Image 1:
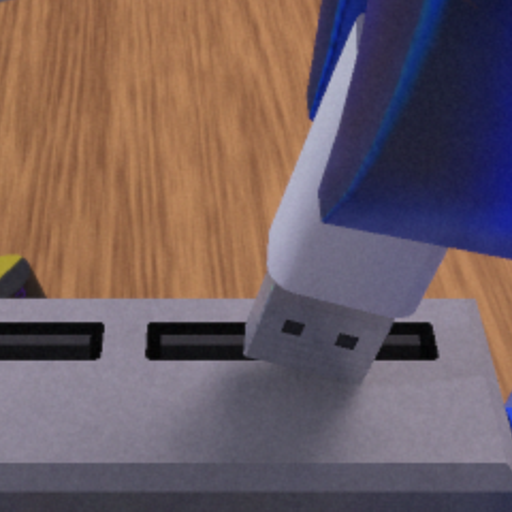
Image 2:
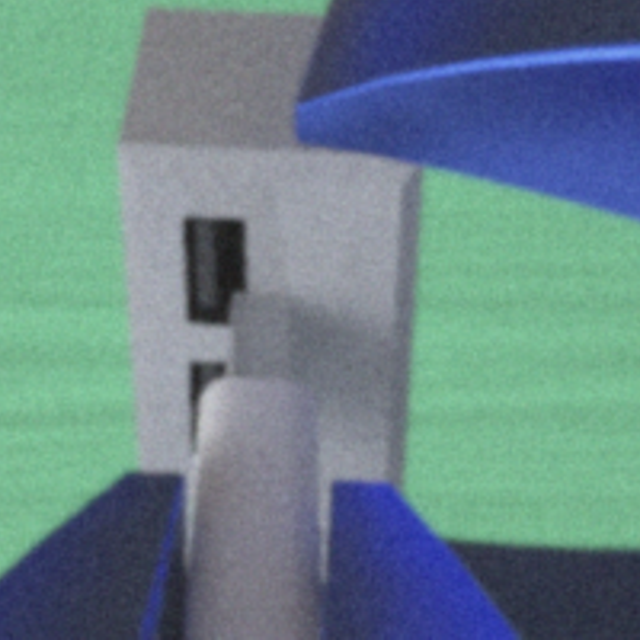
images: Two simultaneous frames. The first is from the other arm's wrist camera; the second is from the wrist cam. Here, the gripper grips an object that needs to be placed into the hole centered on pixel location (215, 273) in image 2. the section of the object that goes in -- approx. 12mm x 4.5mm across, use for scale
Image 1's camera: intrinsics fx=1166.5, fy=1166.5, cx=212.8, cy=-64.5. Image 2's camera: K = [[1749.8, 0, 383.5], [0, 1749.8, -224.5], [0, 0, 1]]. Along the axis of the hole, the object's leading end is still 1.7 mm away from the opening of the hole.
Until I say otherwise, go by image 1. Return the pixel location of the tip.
(302, 353)
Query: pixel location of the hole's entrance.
(374, 340)
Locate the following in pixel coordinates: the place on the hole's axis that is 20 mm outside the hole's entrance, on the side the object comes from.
(387, 186)
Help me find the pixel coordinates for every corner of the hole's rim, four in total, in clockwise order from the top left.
(310, 321), (431, 321), (440, 360), (314, 360)
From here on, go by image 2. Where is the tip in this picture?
(255, 355)
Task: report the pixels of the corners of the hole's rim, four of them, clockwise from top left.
(181, 215), (246, 218), (248, 327), (186, 324)
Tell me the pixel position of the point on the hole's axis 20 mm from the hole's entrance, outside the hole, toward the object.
(185, 494)
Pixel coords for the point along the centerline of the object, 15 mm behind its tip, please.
(252, 483)
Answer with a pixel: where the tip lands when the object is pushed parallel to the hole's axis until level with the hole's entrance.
(257, 338)
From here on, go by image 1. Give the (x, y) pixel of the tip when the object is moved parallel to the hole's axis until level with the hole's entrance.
(302, 366)
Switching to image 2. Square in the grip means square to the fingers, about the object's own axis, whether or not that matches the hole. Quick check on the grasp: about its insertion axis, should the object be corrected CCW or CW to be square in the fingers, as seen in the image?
CCW
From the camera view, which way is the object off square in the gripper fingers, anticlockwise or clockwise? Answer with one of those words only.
clockwise
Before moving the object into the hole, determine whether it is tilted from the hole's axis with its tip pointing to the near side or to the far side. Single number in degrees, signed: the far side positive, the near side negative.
15
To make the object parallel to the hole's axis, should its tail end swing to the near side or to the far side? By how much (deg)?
15 degrees to the far side
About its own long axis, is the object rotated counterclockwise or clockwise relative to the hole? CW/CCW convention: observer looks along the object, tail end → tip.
Clockwise
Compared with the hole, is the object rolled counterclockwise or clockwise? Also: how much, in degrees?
5 degrees clockwise
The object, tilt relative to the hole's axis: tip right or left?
Left
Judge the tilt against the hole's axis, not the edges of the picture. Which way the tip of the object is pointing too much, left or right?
It points too much to the left.
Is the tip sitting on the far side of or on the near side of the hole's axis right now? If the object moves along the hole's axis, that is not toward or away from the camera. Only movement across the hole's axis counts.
Far side
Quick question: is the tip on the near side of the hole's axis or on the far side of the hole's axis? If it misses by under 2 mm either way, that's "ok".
Far side
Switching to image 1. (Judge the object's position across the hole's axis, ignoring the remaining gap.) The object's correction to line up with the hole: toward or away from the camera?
Away
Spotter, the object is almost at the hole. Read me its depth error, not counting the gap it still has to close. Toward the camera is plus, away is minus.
+4.4 mm
